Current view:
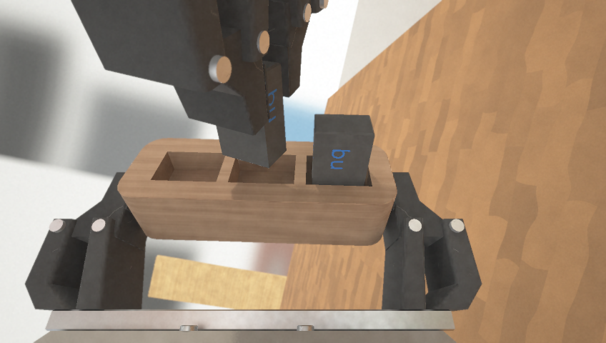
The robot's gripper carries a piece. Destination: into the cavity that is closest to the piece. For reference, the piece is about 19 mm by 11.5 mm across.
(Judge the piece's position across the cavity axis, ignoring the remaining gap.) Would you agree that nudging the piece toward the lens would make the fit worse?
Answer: Yes

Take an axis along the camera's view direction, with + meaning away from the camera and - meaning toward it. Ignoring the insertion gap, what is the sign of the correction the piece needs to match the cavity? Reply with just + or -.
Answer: +

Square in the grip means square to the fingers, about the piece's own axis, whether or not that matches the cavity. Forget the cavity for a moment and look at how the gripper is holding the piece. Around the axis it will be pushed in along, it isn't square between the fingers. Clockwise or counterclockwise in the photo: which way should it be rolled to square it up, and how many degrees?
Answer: counterclockwise, 4 degrees

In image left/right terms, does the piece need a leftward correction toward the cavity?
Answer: No

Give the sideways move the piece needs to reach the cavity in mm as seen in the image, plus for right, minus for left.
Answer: +3 mm

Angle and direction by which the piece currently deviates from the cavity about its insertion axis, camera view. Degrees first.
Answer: 25° clockwise

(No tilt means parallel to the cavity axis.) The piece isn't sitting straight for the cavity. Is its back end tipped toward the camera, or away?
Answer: Away

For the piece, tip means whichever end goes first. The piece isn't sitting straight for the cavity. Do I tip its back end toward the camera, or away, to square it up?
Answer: Toward
